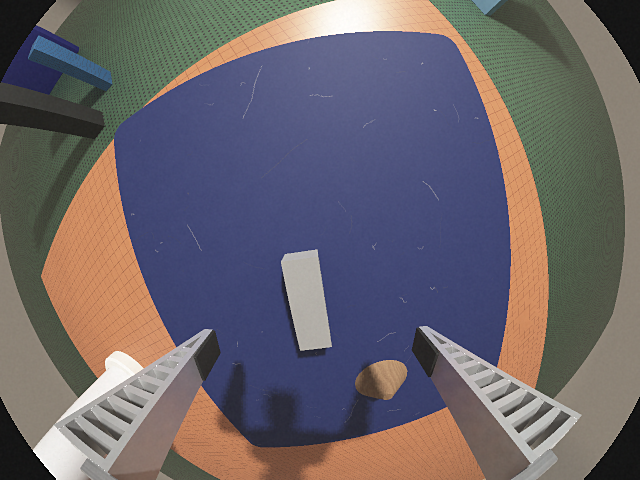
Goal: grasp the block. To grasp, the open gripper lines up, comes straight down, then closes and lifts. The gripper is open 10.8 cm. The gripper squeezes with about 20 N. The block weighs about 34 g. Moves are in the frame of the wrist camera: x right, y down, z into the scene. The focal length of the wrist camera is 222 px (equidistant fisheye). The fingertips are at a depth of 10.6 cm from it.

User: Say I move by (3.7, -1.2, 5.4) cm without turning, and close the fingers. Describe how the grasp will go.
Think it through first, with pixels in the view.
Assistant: Open fingertips: (293, 299) and (429, 292)
Their height above the table: 1.0 cm
Way in: a finger hits the block at (292, 315).
Answer: A finger hits the block on the way in.

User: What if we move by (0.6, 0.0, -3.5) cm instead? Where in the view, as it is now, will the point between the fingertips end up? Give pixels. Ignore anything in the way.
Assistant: (330, 387)

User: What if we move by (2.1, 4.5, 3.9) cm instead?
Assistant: (345, 373)

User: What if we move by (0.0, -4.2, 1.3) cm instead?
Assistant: (316, 264)

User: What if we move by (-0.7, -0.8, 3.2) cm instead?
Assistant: (306, 313)
